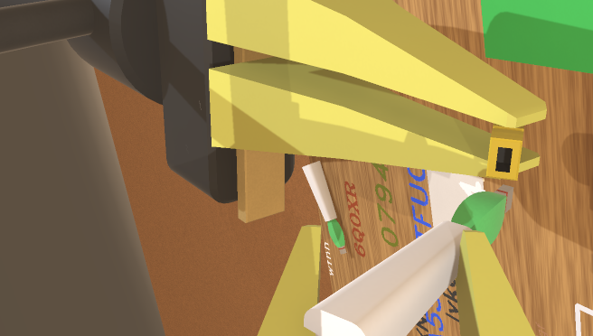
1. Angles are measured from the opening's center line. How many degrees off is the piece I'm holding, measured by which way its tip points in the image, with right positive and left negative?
19°
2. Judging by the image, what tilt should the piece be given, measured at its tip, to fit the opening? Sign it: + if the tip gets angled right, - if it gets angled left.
-19°
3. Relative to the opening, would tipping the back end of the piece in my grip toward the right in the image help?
Yes
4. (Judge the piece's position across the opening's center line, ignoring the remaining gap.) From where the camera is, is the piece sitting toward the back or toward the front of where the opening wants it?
back
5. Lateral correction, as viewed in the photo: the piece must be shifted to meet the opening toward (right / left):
Left
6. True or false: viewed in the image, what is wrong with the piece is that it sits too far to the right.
True
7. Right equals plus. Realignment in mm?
-1.9 mm
